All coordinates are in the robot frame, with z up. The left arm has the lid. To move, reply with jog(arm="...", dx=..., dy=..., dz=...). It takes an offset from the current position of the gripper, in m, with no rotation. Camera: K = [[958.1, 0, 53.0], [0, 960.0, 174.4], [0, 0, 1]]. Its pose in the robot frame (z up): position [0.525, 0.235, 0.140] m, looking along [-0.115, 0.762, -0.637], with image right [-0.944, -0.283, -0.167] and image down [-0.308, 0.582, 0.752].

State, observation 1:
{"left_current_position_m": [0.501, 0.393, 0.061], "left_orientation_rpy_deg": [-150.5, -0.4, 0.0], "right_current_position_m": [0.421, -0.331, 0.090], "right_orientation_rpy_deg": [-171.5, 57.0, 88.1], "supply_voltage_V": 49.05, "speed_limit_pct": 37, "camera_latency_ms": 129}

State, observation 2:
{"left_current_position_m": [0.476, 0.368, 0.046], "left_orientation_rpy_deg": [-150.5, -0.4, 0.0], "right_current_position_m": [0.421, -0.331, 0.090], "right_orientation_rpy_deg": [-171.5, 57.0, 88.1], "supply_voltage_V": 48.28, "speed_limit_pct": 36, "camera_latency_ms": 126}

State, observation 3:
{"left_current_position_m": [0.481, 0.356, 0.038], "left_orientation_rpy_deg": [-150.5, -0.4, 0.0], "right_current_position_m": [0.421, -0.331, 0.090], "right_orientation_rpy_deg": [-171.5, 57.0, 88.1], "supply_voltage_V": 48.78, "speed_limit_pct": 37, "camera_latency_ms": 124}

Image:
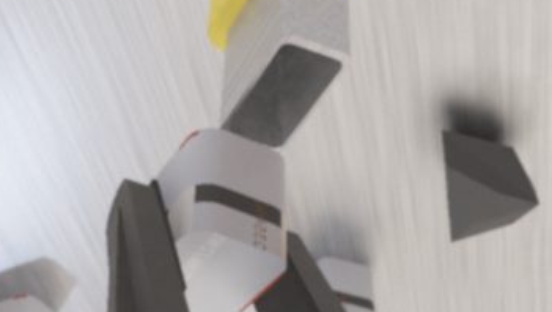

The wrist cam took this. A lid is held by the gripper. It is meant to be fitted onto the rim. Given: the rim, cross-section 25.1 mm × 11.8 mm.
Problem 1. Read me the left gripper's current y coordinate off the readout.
0.356 m
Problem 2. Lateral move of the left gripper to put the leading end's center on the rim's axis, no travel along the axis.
jog(arm="left", dx=-0.005, dy=-0.020, dz=0.000)
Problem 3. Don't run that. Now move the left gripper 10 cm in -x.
jog(arm="left", dx=-0.100, dy=0.000, dz=0.000)
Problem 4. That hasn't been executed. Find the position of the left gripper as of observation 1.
[0.501, 0.393, 0.061]
